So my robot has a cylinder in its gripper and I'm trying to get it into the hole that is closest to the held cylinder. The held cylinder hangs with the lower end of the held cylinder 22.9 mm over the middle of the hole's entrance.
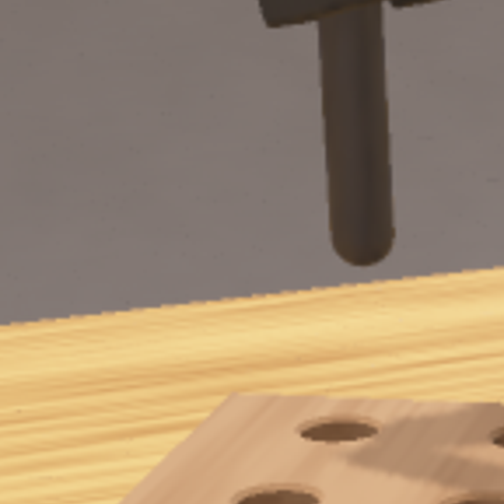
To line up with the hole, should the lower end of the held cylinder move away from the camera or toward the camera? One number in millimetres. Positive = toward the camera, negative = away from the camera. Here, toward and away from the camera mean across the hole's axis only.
-2.0

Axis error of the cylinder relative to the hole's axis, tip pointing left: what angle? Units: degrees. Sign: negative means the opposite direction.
-1

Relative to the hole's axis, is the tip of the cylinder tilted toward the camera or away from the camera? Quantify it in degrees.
toward, 3°

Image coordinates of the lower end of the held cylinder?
[364, 265]

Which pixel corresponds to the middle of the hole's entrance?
[339, 428]

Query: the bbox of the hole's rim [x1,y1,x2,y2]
[300, 416, 377, 440]

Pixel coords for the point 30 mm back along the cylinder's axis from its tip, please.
[351, 37]

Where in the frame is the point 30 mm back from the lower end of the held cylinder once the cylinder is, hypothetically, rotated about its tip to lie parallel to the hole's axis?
[353, 39]

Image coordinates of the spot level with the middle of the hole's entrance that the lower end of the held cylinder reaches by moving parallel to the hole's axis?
[372, 431]
